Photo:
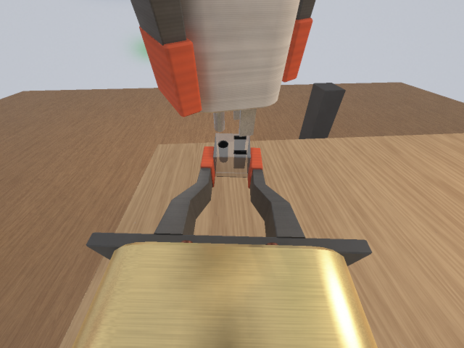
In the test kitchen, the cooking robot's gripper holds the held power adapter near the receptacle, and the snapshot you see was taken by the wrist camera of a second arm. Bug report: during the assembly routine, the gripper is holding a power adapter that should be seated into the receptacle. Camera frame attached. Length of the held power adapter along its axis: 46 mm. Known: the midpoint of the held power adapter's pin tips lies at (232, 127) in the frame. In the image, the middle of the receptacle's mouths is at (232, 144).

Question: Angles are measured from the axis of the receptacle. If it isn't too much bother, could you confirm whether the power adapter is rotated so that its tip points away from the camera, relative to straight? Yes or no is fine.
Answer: No
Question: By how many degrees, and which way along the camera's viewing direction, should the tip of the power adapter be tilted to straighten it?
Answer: 4.0° away from the camera
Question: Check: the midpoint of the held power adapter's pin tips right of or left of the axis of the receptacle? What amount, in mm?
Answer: 0.4 mm left
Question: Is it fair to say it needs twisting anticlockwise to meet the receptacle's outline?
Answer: No
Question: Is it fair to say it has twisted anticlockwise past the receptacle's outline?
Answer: Yes
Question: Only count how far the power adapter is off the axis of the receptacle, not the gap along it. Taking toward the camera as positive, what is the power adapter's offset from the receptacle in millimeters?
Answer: 15.1 mm
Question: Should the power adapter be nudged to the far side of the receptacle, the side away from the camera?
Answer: Yes
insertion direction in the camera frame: [-0.02, 0.56, 0.83]
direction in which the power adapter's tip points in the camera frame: [-0.01, 0.62, 0.79]
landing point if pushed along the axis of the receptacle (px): (231, 163)
